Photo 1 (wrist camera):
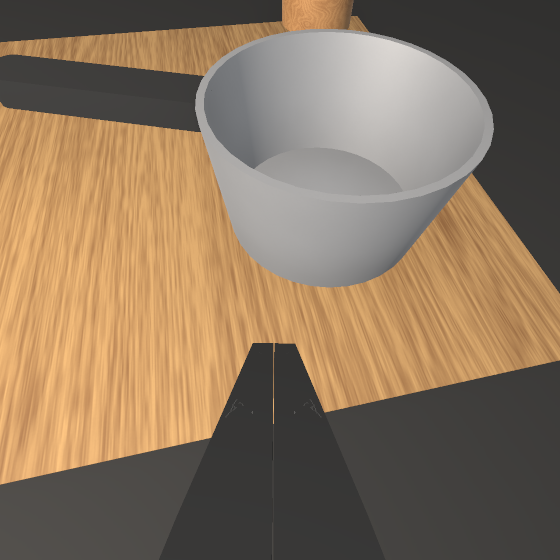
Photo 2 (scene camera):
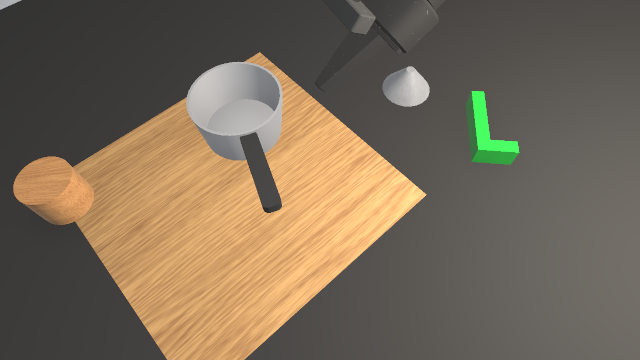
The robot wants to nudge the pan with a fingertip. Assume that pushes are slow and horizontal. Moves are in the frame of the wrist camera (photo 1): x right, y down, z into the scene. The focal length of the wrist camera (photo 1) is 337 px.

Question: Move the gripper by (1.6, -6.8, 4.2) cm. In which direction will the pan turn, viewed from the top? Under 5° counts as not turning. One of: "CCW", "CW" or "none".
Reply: none

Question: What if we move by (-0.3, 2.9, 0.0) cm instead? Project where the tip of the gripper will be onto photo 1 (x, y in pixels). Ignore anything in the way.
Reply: (262, 457)

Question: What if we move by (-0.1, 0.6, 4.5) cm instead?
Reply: (272, 350)

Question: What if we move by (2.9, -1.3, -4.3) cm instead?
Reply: (438, 348)
